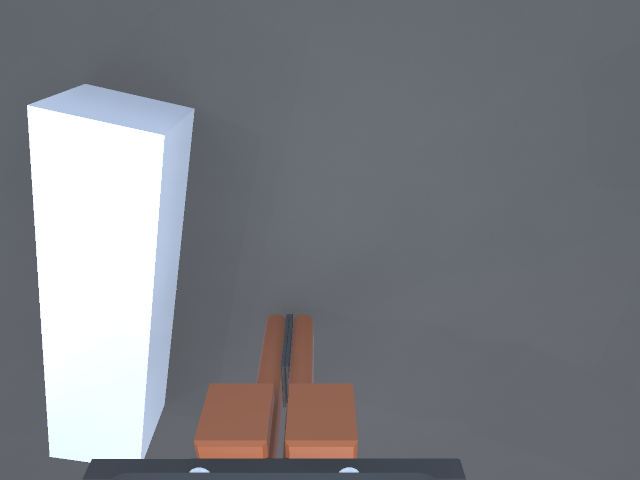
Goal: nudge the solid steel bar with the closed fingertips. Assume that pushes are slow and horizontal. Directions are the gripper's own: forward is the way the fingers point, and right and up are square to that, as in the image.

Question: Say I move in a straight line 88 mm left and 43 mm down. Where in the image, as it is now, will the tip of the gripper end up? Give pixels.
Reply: (73, 418)

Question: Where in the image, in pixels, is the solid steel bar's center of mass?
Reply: (115, 298)

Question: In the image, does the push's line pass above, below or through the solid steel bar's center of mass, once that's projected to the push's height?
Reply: Below it

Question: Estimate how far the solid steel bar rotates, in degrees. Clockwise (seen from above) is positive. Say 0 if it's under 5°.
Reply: 26
